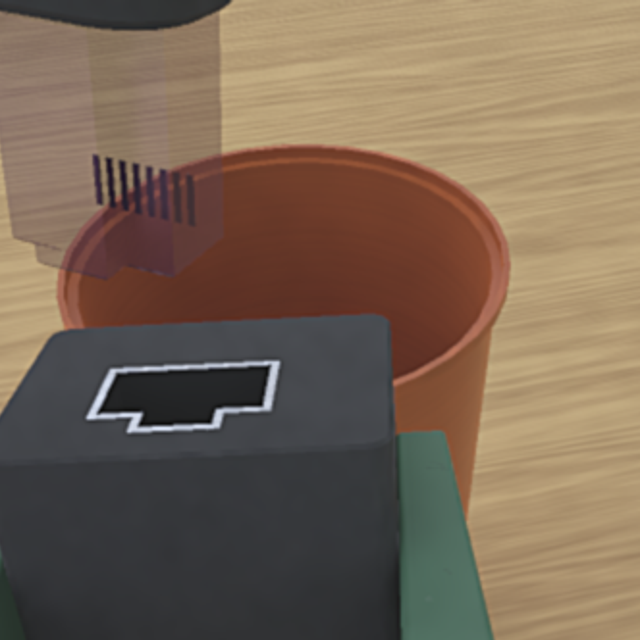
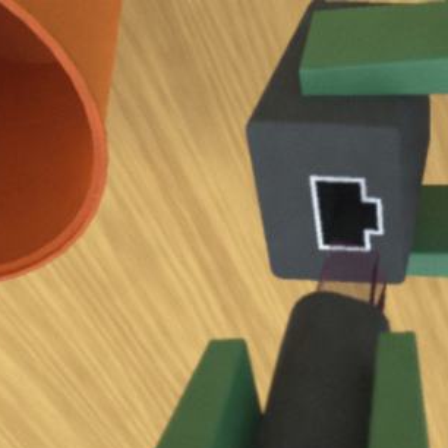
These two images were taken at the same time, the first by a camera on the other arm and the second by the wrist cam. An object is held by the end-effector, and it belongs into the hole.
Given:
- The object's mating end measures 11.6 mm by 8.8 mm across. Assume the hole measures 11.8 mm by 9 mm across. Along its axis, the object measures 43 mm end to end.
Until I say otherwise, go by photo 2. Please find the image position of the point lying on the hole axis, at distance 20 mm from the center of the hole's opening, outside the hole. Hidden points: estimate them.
(315,299)

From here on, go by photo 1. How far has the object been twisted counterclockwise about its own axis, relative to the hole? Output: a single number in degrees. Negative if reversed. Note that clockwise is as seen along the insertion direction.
-20

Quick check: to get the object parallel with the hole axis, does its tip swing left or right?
right

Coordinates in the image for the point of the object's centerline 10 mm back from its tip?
(108,85)

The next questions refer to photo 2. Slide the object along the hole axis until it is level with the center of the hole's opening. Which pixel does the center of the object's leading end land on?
(358,227)

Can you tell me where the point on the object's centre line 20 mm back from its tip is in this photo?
(331,363)

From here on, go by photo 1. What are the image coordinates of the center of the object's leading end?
(119,240)

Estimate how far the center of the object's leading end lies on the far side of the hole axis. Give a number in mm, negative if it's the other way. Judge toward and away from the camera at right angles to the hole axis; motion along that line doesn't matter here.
-2

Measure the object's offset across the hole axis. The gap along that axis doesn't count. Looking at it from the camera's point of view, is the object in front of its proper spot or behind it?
front

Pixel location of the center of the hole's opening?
(187,389)

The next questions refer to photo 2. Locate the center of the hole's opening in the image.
(341,214)

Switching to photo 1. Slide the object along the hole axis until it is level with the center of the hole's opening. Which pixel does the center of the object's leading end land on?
(150,406)

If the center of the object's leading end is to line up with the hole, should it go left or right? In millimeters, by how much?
right, 3 mm

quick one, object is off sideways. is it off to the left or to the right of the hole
to the left

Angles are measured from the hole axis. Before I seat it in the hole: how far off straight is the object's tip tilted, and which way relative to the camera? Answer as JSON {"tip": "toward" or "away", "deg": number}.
{"tip": "away", "deg": 7}

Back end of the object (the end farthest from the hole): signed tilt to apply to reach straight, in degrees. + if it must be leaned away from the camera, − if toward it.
7°

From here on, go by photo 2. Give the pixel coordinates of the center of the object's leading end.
(344,278)

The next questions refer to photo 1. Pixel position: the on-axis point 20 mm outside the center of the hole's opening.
(141,109)

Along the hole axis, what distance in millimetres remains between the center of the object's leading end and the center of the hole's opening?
12 mm

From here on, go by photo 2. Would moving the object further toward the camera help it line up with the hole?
Yes

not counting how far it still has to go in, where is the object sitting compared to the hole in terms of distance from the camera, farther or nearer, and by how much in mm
farther, 1 mm

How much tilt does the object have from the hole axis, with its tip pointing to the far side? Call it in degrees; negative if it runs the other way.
8
